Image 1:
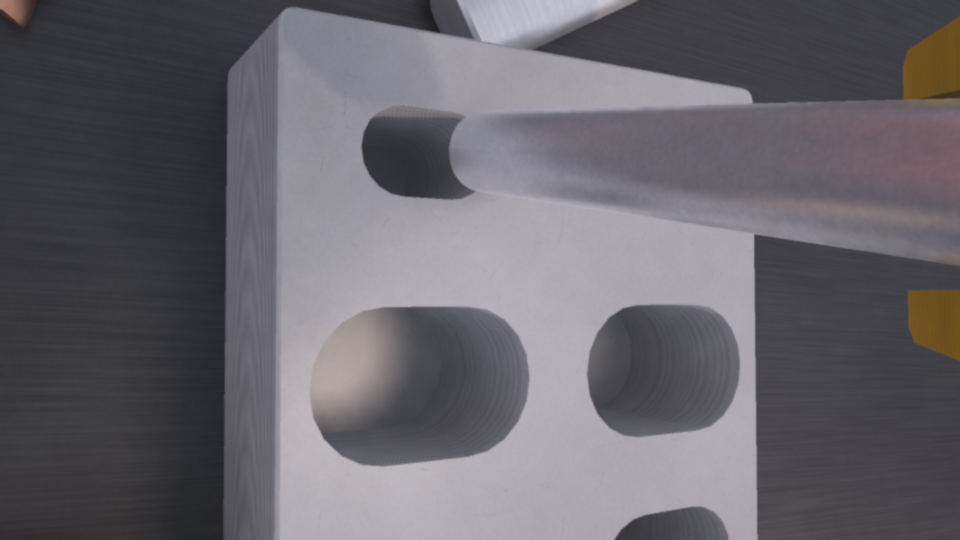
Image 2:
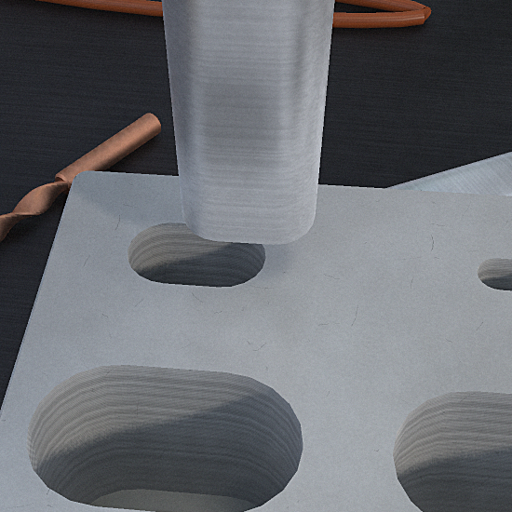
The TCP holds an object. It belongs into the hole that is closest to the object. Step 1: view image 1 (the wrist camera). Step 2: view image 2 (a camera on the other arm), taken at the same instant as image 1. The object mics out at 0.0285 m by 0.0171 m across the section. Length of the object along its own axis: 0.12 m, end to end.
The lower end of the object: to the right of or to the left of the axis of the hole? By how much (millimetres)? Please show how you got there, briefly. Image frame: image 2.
Tip at (248, 214), hole at (196, 253)
Gap along the axis ≈ 13.8 mm
Pushed straight in, it lands at (247, 260)
Its miss has a component of 51.2 px to the right
Scale that way ≈ 4.42 px/mm
Offset = 51.2 / 4.42 = 11.6 mm
=> Right, 11.6 mm
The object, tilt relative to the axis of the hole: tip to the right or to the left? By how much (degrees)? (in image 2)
Right, 1°
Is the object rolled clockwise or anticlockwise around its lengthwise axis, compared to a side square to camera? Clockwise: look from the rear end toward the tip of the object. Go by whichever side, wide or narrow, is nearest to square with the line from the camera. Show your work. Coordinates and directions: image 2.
Across its tip, its midline runs from (188, 210) to (308, 217)
Square to the camera, that would run from (188, 214) to (308, 213)
So it's rolled about 5° clockwise
=> Clockwise
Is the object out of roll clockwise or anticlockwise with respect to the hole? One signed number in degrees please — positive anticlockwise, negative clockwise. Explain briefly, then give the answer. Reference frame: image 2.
Across its tip, its midline runs from (188, 210) to (308, 217)
Matched to the hole, that would run from (188, 210) to (308, 218)
So it's rolled about 0°
=> 0
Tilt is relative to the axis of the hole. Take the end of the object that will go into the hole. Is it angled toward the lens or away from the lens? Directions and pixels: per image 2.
Away from the lens
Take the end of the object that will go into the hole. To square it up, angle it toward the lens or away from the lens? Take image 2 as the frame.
Toward the lens
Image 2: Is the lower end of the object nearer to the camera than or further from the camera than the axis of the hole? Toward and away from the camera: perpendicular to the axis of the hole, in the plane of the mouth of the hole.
Nearer
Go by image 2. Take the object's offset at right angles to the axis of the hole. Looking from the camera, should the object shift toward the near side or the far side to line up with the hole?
Far side
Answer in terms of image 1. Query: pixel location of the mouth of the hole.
(428, 153)
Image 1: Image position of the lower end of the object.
(505, 153)
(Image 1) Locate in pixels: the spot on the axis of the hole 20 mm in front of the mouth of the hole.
(471, 138)
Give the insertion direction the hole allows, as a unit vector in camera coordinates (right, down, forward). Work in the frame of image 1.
[-0.49, 0.03, 0.87]
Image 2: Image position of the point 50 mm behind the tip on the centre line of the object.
(247, 31)
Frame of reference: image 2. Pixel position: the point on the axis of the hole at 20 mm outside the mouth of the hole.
(193, 184)
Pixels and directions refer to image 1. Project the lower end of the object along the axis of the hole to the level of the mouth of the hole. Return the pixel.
(474, 162)
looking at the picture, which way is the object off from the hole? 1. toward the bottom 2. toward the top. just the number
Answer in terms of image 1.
1
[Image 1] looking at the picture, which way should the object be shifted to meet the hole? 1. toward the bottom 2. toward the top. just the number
2
